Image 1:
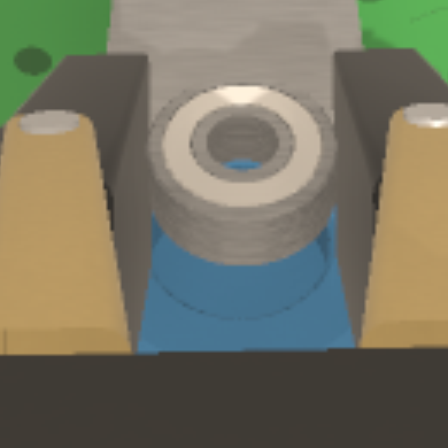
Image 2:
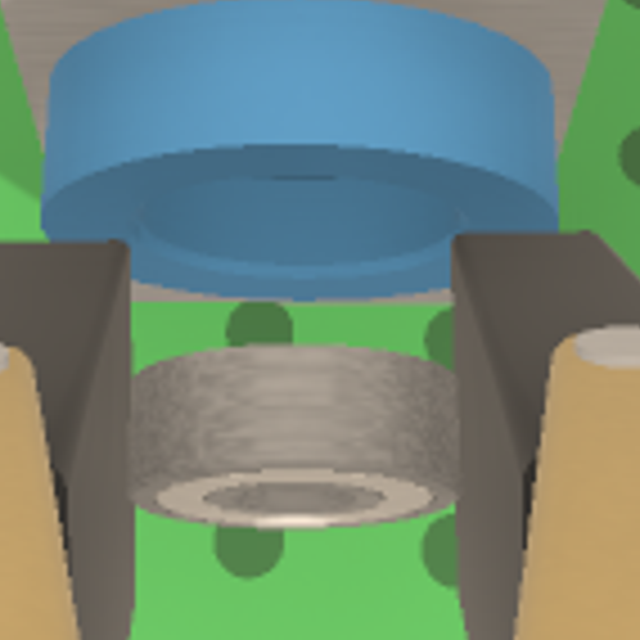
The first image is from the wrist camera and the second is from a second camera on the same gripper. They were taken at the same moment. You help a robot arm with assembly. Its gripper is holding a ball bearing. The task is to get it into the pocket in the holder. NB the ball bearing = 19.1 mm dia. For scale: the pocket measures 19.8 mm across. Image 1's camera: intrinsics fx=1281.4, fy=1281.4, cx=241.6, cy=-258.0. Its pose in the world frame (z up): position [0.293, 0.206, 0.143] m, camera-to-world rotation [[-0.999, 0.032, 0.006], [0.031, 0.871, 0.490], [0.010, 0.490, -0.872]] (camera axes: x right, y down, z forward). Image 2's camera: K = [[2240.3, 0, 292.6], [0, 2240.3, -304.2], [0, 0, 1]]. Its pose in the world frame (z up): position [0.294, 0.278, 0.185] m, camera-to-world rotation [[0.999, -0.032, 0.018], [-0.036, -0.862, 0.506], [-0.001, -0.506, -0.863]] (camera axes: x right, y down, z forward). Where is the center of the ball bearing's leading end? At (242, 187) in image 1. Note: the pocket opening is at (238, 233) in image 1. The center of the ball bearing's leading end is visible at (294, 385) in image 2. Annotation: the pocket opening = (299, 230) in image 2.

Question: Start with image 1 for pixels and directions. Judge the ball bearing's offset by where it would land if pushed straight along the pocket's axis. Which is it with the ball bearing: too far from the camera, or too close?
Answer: Too close to the camera, 3 mm.

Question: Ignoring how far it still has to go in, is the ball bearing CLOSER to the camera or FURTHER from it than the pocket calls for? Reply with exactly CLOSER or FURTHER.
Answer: CLOSER

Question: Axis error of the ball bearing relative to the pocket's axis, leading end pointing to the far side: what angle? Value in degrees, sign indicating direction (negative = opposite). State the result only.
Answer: 0

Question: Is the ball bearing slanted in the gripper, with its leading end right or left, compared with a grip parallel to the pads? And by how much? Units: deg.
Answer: 1° left

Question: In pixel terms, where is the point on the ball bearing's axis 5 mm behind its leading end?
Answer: (242, 152)

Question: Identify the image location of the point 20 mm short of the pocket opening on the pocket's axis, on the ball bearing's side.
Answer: (241, 96)

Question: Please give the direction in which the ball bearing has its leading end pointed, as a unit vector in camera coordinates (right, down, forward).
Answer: [0.00, 0.87, 0.49]

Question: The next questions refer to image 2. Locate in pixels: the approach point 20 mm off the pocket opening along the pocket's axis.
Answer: (295, 573)

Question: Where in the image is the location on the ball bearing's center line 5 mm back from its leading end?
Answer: (294, 473)

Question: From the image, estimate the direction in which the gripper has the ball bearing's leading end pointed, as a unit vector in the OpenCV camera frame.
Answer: [0.00, -0.86, 0.50]

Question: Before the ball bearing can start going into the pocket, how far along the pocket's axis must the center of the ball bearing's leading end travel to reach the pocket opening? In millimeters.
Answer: 10 mm

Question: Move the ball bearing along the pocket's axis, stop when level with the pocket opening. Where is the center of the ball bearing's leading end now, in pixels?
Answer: (295, 217)

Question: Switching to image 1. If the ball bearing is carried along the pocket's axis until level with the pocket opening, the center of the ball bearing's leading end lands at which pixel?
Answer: (240, 253)

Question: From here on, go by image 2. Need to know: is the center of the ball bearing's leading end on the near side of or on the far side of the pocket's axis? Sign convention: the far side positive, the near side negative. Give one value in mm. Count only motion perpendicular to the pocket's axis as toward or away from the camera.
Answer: -3

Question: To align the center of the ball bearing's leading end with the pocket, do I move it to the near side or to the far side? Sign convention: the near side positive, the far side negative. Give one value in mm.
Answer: -3
